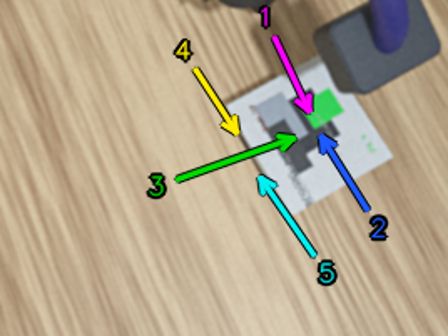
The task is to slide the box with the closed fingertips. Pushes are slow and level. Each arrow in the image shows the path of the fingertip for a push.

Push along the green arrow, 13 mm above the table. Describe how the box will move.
It slides along with almost no turn.
